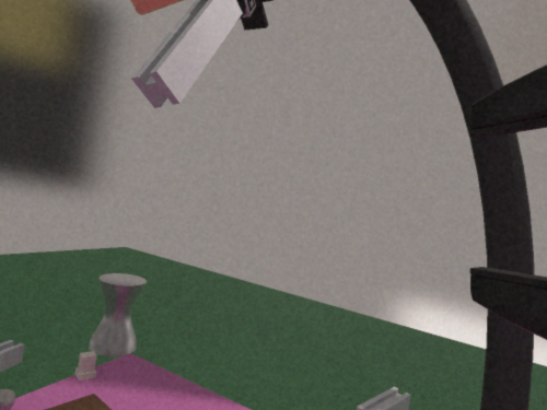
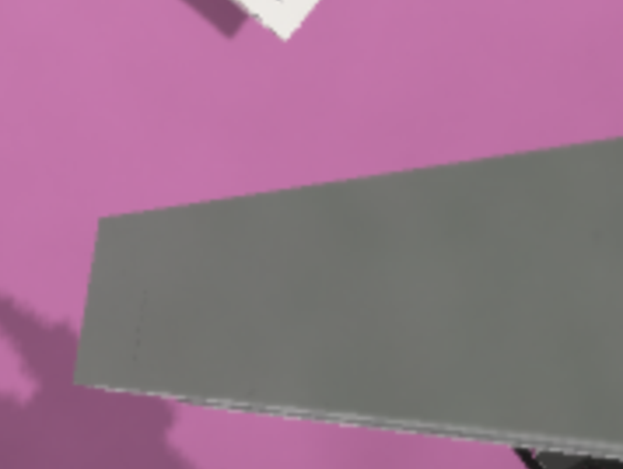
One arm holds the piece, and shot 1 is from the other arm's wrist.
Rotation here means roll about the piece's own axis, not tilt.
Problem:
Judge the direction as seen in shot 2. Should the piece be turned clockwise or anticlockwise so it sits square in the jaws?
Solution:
Anticlockwise

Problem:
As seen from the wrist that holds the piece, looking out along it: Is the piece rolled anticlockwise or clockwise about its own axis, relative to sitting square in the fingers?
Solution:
Clockwise

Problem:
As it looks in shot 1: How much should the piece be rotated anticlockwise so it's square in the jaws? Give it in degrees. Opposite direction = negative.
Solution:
-10

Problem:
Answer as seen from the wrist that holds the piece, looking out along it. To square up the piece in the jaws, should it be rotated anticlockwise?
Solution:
Yes
